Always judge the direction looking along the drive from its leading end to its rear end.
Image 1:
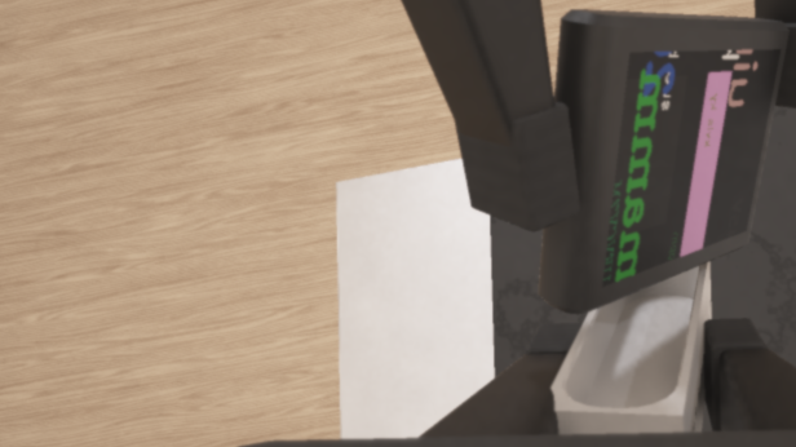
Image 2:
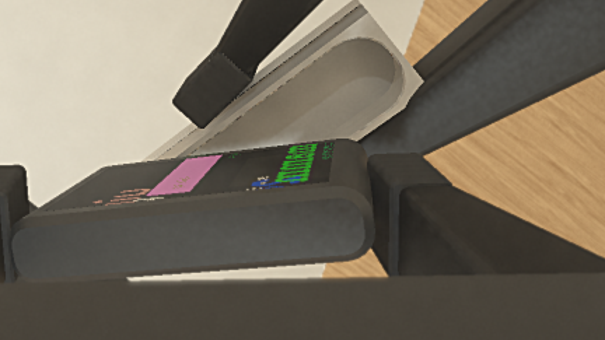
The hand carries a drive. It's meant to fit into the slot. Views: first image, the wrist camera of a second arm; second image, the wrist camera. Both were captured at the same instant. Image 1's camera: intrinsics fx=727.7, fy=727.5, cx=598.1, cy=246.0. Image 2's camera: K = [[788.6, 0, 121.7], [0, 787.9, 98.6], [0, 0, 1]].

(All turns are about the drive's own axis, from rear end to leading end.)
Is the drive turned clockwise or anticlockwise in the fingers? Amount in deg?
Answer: clockwise, 7 degrees
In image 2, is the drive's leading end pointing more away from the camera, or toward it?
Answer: away
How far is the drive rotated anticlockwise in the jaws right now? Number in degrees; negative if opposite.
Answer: -7
